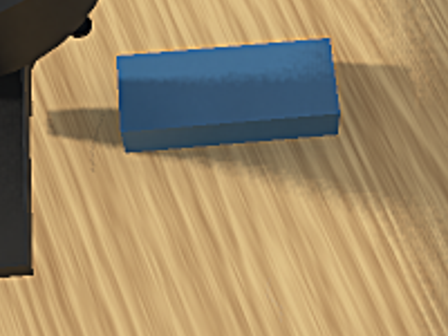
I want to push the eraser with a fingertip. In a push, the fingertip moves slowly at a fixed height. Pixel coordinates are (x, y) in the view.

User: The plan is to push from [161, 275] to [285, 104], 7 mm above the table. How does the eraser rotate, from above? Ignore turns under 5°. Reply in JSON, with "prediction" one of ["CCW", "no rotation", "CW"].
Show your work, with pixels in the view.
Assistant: In the view, it goes mostly up.
The center of mass is at [227, 95].
The push's line passes right of the center of mass.
Pushing up, right of the center of mass, turns it counterclockwise.
Answer: {"prediction": "CCW"}
